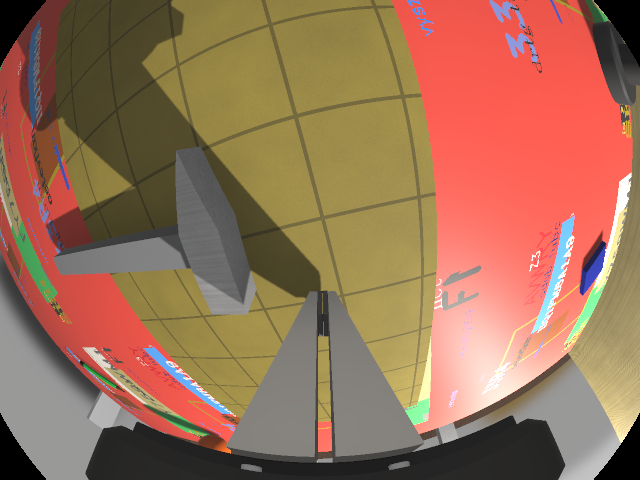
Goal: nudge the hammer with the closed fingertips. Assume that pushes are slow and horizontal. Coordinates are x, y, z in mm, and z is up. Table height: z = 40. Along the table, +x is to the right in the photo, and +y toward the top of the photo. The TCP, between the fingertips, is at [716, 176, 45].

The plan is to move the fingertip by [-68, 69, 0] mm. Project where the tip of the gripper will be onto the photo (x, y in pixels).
[176, 177]

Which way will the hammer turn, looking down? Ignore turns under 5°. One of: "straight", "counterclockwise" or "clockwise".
counterclockwise
